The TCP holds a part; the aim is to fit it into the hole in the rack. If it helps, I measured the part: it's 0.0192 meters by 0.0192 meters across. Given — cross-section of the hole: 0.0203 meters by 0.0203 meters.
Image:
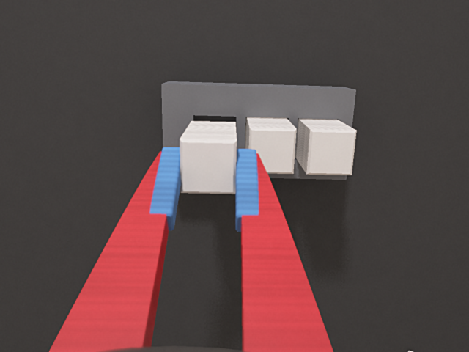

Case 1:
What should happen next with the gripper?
It's lined up and straight, so slide it straight in.
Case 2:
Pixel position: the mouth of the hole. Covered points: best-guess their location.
[214, 137]
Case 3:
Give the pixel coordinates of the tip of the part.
[213, 142]
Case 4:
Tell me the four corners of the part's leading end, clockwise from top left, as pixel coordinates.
[193, 122], [233, 123], [232, 162], [194, 161]
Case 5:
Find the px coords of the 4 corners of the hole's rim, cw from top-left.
[193, 115], [236, 116], [235, 158], [193, 157]
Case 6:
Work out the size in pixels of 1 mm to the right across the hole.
2.1
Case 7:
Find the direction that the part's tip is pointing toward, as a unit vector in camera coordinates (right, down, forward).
[-0.03, -0.28, 0.96]
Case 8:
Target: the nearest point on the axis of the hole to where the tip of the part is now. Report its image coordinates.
[213, 142]
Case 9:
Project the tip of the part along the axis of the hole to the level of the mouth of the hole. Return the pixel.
[214, 136]
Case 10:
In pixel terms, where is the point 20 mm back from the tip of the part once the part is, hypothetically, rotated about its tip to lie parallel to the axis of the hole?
[211, 153]
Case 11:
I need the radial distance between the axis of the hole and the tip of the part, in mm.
0.1
